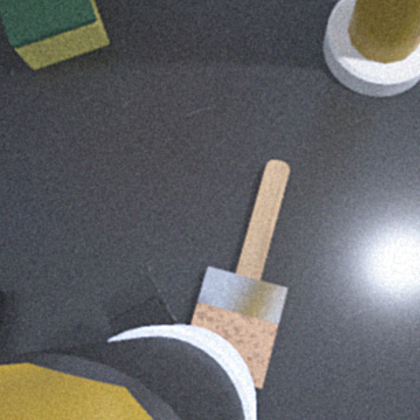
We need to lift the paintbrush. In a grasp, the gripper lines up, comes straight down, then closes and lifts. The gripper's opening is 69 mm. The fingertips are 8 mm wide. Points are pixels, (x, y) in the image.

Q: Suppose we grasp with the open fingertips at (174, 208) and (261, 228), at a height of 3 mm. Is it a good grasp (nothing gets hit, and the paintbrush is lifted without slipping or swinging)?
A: No
